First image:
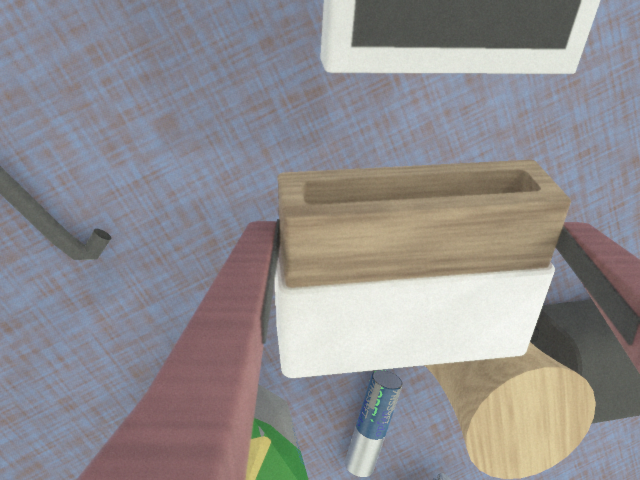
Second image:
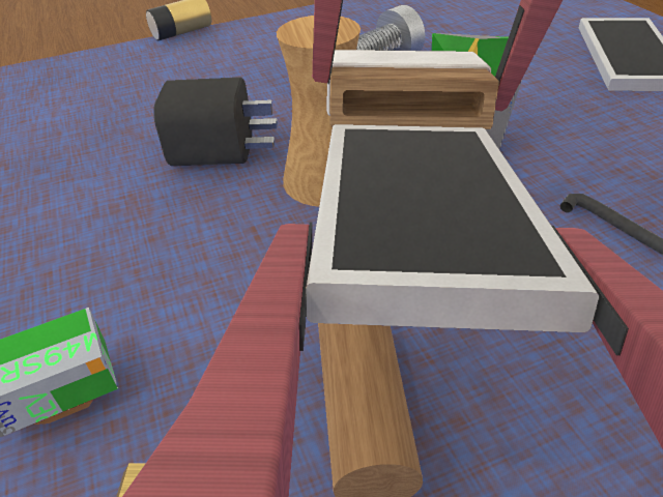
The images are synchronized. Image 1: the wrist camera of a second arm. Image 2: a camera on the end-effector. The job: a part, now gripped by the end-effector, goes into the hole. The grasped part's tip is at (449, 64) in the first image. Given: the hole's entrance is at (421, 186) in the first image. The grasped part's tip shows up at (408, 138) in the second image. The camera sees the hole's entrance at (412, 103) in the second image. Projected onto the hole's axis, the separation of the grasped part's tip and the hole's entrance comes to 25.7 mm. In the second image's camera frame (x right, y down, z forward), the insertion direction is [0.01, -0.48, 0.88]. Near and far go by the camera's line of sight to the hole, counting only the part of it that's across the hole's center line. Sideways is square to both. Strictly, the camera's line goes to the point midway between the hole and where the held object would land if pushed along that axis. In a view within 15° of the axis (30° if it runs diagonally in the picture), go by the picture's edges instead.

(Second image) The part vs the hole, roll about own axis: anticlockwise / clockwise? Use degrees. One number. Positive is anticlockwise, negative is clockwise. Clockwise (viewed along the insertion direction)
0

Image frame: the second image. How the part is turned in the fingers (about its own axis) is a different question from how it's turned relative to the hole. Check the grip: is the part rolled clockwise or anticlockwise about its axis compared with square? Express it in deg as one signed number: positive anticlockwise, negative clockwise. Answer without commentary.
0

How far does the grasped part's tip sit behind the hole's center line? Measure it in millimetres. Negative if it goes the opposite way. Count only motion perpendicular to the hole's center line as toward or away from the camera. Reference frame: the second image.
+3

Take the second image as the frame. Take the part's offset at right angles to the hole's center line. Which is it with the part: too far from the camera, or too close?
Too far from the camera, 3 mm.

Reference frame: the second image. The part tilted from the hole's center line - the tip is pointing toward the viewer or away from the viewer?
away

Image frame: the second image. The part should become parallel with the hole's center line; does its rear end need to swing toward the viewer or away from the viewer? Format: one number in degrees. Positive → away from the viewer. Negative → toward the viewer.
+2

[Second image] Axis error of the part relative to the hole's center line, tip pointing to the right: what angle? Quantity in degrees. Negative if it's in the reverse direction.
+1

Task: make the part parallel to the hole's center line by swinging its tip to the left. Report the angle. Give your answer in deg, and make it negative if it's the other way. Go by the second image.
+1

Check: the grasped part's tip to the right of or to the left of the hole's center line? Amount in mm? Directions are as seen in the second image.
left, 6 mm
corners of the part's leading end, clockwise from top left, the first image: (319, 56), (557, 58), (577, 73), (325, 72)
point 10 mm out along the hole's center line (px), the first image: (427, 146)
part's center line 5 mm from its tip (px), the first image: (453, 40)
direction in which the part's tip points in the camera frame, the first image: [-0.06, 0.79, 0.61]
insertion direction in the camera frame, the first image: [-0.02, 0.80, 0.60]
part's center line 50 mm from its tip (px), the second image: (420, 191)
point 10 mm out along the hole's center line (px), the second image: (416, 111)
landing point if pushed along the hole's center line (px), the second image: (401, 118)
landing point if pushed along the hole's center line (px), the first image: (431, 172)
